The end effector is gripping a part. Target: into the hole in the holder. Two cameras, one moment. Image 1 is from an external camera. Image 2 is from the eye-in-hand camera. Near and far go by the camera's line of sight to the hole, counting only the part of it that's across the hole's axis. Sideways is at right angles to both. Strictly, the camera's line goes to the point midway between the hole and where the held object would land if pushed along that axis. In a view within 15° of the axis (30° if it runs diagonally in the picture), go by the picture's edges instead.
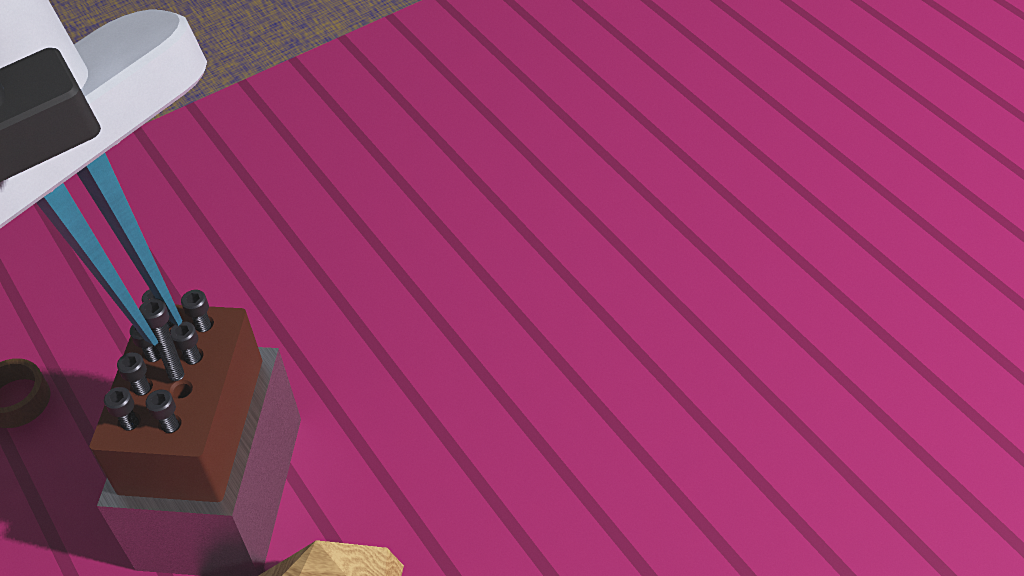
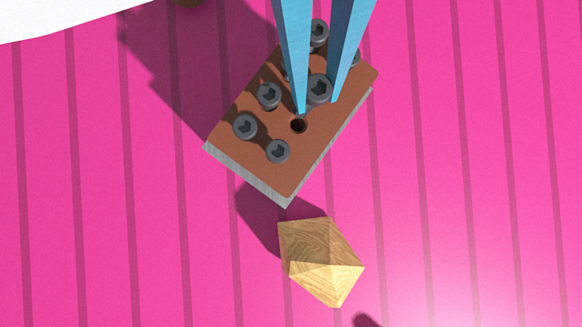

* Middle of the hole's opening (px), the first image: [181, 389]
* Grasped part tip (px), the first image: [176, 375]
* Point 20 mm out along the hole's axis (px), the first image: [170, 365]
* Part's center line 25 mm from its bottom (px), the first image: [164, 343]
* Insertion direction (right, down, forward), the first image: [0.05, 0.64, 0.77]
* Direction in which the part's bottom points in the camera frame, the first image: [0.02, 0.66, 0.75]
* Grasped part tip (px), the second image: [300, 111]
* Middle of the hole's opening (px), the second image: [297, 124]
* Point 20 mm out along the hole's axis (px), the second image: [301, 118]
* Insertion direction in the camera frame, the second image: [-0.08, 0.03, 1.00]
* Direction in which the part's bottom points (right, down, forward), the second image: [-0.12, 0.04, 0.99]
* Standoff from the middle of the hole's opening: 3.5 mm
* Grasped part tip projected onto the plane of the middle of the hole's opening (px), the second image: [299, 112]
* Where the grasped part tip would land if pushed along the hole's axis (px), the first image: [178, 379]
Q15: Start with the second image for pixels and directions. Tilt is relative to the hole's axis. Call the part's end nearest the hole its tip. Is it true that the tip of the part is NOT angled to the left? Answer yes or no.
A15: no
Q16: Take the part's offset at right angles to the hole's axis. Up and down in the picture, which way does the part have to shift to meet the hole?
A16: Down
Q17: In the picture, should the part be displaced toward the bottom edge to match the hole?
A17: Yes
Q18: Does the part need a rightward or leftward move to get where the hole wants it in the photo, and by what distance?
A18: Leftward, 0.9 mm
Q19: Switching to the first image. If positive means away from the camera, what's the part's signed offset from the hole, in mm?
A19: +6.4 mm
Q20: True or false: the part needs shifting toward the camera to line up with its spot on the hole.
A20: True
